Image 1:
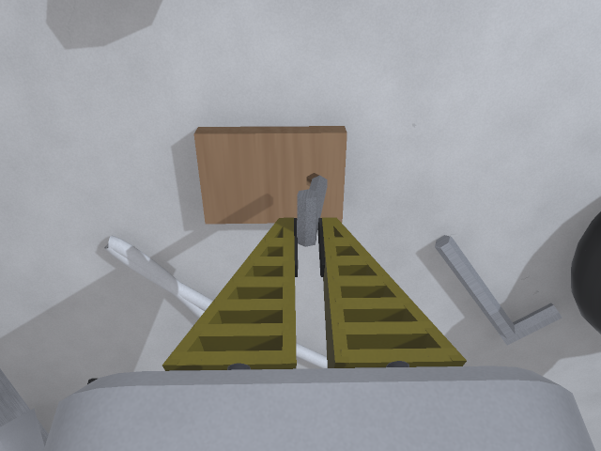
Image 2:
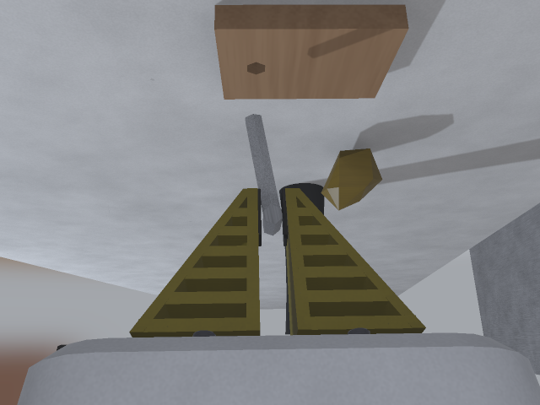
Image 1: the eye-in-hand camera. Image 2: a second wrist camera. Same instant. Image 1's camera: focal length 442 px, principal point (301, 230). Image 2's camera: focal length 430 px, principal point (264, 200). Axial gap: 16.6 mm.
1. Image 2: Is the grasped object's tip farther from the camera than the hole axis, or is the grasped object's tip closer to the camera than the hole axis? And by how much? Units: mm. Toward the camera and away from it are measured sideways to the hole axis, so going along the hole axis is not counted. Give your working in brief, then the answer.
Image 2: leading end at (253, 117), hole at (256, 68)
Image 1: leading end at (319, 182), hole at (314, 180)
Let g be the gap along the axis, d the offset away from image 2's camera, and s the offset to the right in image 2
s ≈ -1.3 mm
In image 2 it looks 17.3 mm out along the axis: 0.82 g + 0.57 d = 17.3
In image 1 it looks 1.1 mm out along the axis: 0.41 g - 0.9 d - 0.11 s = 1.1
Solving: g = 16.6 mm, d = 6.5 mm
Final answer: 6.5 mm farther
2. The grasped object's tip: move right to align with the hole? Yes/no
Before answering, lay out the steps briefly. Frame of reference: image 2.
Leading end at (253, 117), hole at (256, 68)
Gap along the axis ≈ 16.6 mm
Pushed straight in, it lands at (252, 78)
Its miss has a component of 3.6 px left
Scale that way ≈ 2.7 px/mm
Offset = 3.6 / 2.7 = 1.3 mm
Final answer: Yes
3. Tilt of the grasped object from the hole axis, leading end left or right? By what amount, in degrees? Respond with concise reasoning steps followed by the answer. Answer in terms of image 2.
Leading end at (253, 117)
30 mm back along its center line: (268, 194)
If it were straight, that would be at (253, 195)
The difference has a component of 14.5 px right
At about 2.9 px/mm, that's 14.5 / 2.9 = 5.0 mm
Its rear end leans asin(5.0 / 30) = 10° that way, so its leading end points left
Final answer: 10 degrees left
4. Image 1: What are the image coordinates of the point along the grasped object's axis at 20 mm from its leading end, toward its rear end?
(313, 206)
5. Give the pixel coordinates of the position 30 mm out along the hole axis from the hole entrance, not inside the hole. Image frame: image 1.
(317, 213)
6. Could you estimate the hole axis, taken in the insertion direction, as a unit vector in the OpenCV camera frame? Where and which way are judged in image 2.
[-0.02, -0.95, 0.31]
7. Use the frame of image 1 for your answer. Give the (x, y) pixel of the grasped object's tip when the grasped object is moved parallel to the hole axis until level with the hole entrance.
(317, 166)
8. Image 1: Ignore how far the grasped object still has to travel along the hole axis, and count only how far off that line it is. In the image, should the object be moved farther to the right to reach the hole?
No
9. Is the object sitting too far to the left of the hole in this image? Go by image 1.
No
